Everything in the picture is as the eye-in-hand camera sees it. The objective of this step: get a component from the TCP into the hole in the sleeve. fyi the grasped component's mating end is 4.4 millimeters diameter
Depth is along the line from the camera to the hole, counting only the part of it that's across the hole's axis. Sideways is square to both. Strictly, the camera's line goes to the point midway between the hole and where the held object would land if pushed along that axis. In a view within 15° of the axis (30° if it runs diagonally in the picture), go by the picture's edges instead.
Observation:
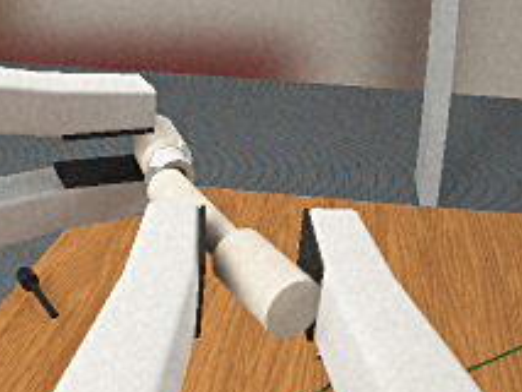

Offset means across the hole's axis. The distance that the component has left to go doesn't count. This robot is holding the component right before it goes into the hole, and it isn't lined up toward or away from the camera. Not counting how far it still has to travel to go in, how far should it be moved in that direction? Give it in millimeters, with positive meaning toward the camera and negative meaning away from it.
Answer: -6 mm
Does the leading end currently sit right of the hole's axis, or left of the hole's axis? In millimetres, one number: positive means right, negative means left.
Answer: -4
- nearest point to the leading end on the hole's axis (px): (183, 190)
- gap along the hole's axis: 6 mm
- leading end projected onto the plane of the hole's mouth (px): (147, 163)
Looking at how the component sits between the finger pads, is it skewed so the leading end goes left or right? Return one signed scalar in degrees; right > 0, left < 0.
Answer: -27
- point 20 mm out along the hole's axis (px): (201, 222)
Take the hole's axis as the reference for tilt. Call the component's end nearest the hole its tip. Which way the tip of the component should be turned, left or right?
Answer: It should be turned to the right.
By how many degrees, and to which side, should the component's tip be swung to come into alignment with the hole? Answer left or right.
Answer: 10 degrees, right
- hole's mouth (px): (175, 177)
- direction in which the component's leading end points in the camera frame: [-0.37, -0.30, 0.88]
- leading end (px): (154, 176)
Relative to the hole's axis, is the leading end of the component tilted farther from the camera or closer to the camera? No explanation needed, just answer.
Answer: closer
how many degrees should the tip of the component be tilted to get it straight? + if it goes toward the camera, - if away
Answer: -6°
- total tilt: 12 degrees
